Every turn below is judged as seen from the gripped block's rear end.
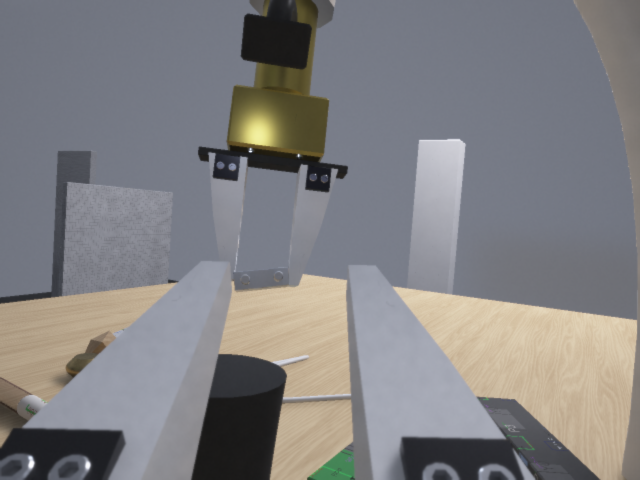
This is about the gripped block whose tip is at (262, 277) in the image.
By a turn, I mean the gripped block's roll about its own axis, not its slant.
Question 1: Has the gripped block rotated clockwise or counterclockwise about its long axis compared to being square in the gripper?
clockwise
